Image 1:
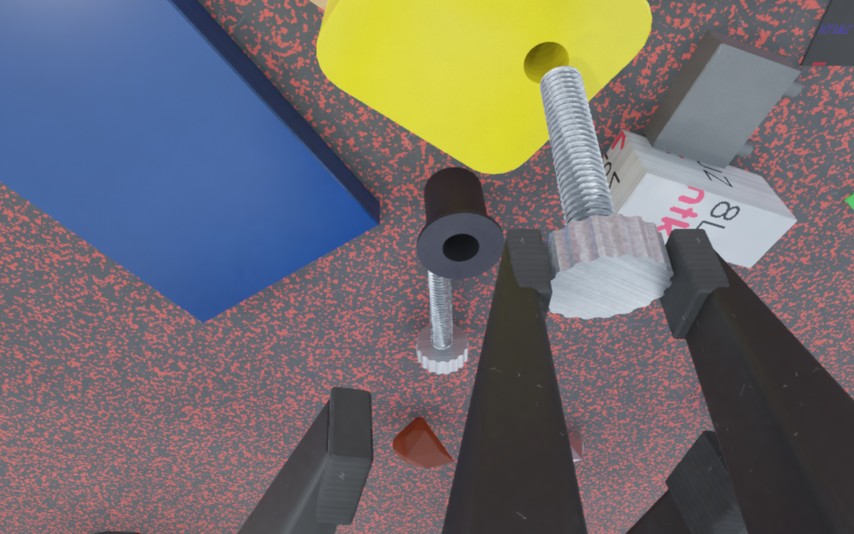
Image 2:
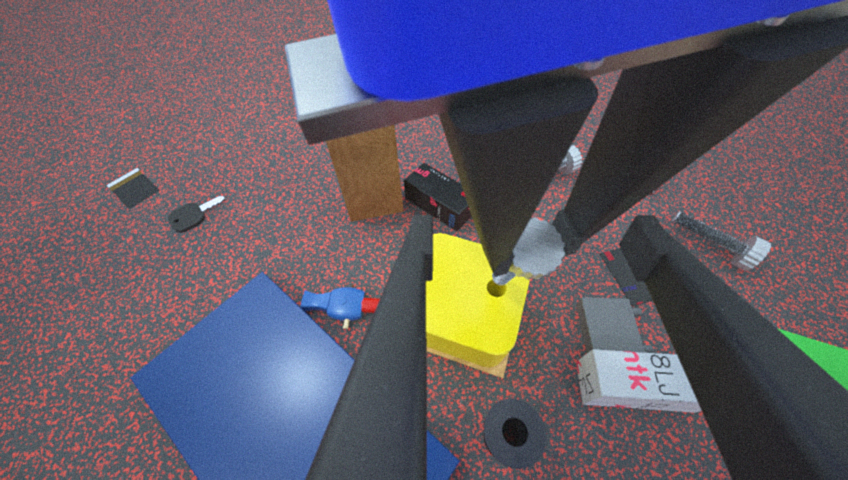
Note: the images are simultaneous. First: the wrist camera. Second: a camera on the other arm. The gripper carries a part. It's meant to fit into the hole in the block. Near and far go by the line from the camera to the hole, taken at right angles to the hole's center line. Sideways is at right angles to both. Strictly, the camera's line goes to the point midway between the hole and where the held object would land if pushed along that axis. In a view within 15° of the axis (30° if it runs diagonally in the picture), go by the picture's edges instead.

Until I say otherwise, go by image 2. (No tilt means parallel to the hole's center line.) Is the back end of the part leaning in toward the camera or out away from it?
toward
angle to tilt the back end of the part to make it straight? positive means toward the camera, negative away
-8°
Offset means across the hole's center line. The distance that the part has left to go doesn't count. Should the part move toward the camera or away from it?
toward
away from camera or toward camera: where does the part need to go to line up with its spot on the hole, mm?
toward camera, 2.3 mm
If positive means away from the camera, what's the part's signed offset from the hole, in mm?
+2.3 mm
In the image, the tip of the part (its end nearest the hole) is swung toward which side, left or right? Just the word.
left
